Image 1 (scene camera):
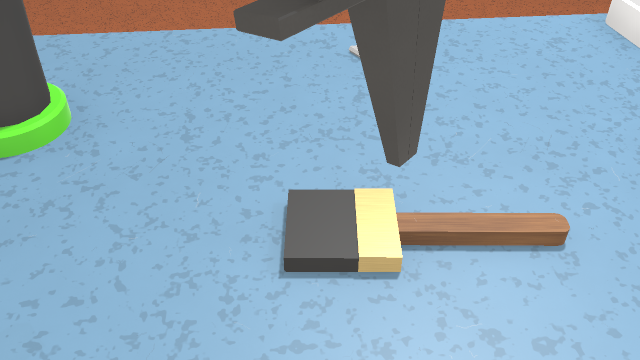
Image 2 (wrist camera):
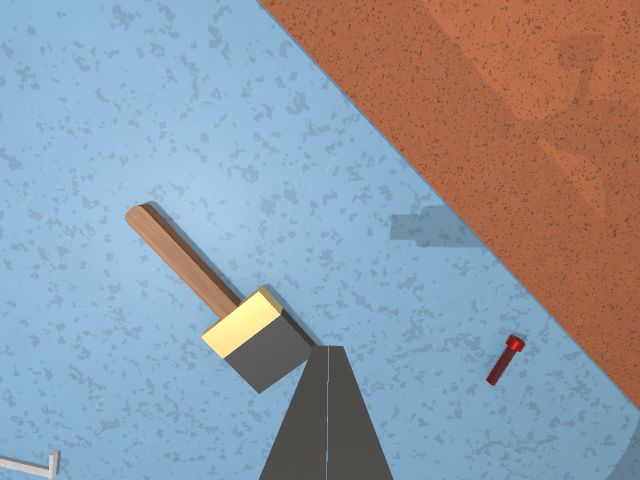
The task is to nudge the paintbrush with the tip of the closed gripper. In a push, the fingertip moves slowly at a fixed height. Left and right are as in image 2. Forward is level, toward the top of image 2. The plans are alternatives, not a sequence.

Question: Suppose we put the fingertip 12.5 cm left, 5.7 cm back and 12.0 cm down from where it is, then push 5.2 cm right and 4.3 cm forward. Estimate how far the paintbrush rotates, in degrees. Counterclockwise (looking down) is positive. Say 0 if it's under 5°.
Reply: -29

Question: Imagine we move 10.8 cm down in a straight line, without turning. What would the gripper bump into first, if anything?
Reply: Nothing
